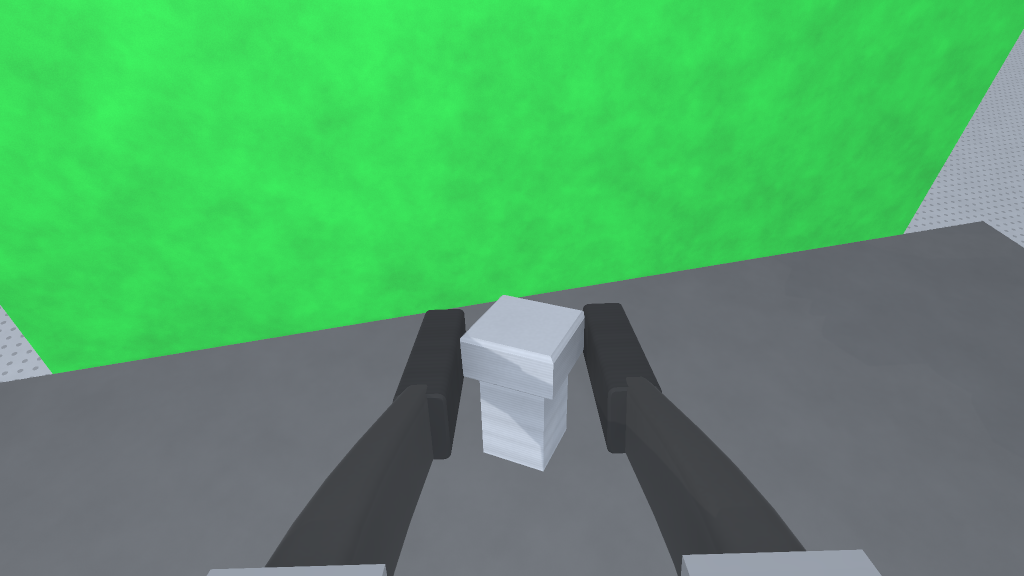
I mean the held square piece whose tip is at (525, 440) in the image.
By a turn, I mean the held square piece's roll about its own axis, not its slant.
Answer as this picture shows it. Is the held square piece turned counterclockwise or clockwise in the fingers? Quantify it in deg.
25 deg clockwise

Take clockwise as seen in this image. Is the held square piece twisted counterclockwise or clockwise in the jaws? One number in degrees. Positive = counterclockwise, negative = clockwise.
-25
